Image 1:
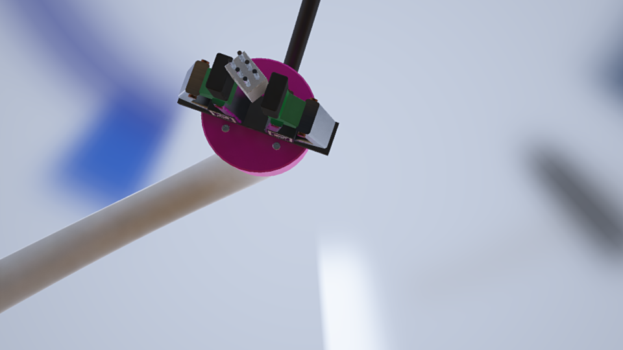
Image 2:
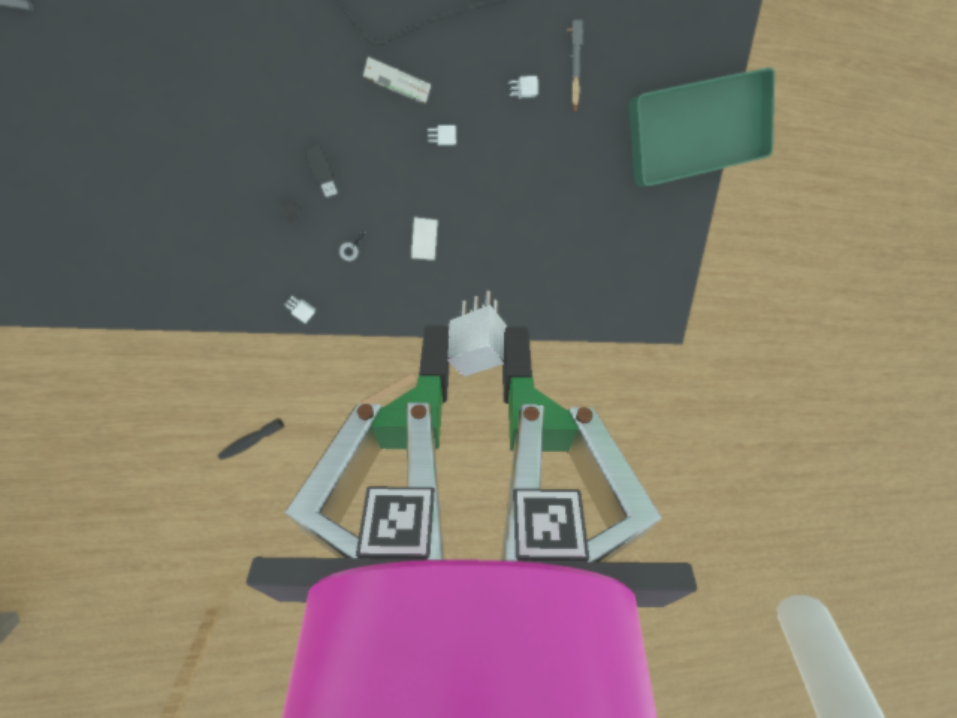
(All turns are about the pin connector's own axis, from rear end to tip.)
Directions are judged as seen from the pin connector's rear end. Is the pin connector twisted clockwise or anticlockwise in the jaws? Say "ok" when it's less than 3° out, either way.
anticlockwise
